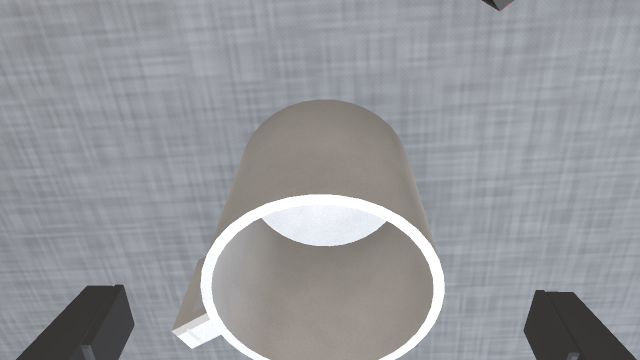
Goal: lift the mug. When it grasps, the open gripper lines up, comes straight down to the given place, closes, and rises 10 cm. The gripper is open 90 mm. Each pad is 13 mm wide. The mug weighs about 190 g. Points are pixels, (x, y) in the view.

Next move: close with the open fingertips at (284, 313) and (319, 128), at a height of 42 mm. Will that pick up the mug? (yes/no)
yes
